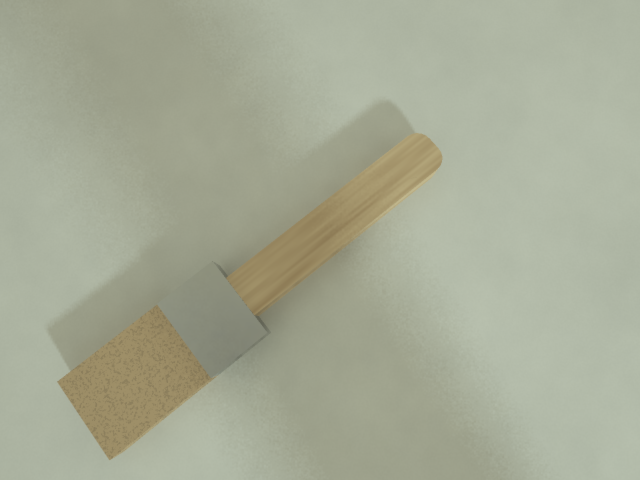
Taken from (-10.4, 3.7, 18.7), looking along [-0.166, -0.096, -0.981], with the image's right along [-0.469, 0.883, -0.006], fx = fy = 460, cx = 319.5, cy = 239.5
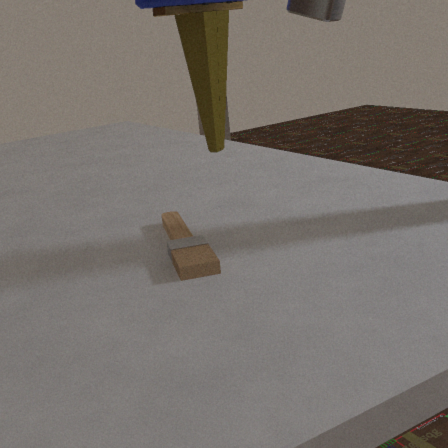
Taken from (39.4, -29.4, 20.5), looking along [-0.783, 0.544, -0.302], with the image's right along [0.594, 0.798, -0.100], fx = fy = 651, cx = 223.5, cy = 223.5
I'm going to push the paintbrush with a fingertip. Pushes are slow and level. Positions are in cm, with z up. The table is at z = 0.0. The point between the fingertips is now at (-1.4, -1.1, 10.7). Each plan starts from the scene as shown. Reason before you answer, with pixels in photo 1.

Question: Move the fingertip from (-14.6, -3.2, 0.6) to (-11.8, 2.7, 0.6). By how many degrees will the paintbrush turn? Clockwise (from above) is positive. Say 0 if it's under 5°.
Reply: Center of mass: (246, 294)
Path: (224, 161) to (318, 286)
Looking along the push, its line passes 2.4 cm left of the center of mass.
Pushing on the left turns it clockwise.
Answer: 22

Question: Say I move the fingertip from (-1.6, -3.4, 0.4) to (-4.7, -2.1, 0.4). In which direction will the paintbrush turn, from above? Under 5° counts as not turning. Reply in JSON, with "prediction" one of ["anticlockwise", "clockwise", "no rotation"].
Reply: Center of mass: (246, 294)
Path: (43, 451) to (119, 392)
Looking along the push, its line passes 0.1 cm left of the center of mass.
That leaves almost no lever to turn it.
Answer: {"prediction": "no rotation"}

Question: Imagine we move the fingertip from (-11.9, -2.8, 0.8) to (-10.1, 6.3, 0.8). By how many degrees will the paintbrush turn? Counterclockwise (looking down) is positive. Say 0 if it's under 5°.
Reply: Center of mass: (246, 294)
Path: (196, 219) to (379, 371)
Looking along the push, its line passes 1.0 cm left of the center of mass.
Pushing on the left turns it clockwise.
Answer: -43
